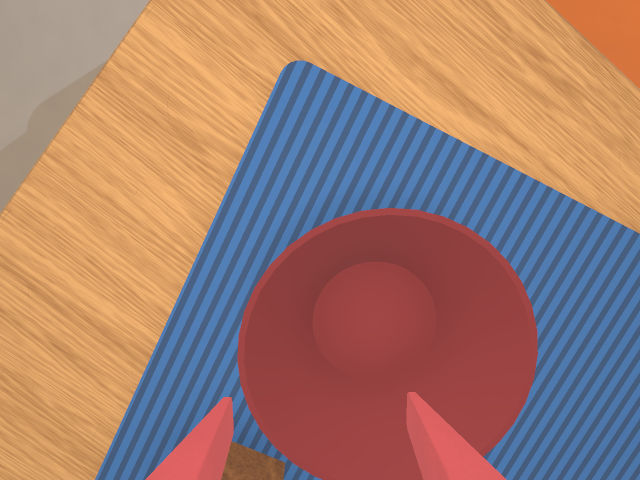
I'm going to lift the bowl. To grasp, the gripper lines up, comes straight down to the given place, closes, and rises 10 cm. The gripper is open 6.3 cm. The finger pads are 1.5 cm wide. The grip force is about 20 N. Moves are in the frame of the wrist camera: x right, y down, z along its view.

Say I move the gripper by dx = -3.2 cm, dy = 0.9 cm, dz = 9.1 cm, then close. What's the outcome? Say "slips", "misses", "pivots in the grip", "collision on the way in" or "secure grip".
pivots in the grip

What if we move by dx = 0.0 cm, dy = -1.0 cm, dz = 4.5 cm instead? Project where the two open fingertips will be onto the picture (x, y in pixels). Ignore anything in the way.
(251, 354) and (387, 350)

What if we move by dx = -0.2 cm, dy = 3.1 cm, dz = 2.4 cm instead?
(239, 465) and (391, 461)

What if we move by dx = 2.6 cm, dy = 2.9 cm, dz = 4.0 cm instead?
(308, 443) and (447, 440)

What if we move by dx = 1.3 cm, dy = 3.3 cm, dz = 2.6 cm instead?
(274, 468) and (425, 463)
